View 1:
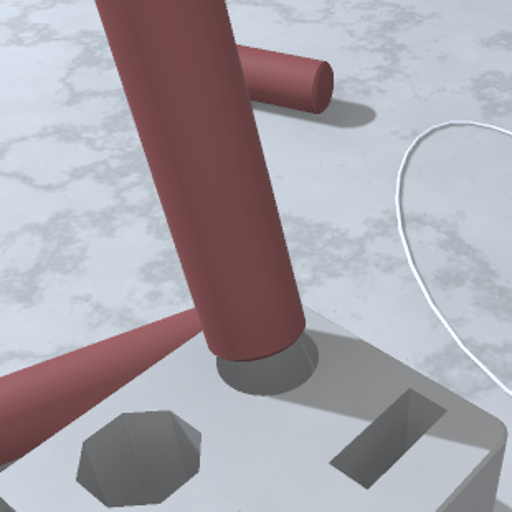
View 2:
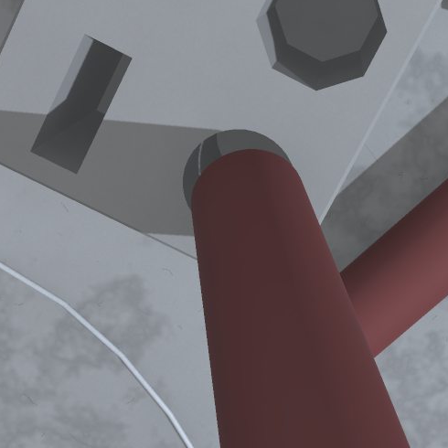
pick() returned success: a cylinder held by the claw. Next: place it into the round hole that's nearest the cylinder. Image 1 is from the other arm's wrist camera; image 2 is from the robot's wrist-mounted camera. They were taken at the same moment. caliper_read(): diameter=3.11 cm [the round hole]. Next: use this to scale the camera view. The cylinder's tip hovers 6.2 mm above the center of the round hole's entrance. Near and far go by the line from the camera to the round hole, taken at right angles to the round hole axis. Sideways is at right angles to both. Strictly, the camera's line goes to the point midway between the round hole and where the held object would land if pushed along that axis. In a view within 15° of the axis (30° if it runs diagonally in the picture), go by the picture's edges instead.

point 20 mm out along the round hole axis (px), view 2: (229, 206)
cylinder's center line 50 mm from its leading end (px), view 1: (213, 181)
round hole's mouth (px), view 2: (239, 184)
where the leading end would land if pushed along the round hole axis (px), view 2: (250, 190)

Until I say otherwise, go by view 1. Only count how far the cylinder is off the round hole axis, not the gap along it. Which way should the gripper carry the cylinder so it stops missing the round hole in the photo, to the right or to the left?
It should carry it to the right.

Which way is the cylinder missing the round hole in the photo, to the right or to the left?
It's missing it to the left.
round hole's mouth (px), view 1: (267, 358)
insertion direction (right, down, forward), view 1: [-0.02, 0.71, 0.70]
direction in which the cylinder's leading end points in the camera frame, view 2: [-0.23, -0.37, 0.90]

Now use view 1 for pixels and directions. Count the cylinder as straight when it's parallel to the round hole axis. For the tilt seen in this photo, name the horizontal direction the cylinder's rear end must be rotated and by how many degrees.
Right, 8°

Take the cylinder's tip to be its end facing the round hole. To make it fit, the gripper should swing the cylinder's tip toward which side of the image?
Left
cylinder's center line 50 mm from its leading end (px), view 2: (276, 306)
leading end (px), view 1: (258, 338)

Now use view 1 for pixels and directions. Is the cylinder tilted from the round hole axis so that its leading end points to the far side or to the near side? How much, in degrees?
near side, 15 deg

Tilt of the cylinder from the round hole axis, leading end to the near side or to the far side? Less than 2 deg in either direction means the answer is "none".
near side
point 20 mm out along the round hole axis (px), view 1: (262, 309)
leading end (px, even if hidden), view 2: (247, 197)

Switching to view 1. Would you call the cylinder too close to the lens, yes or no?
No

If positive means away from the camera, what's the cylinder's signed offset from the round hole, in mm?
+2.7 mm
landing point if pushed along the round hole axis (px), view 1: (260, 352)

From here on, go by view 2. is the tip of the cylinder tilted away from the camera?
no

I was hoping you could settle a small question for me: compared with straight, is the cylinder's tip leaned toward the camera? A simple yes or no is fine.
Yes
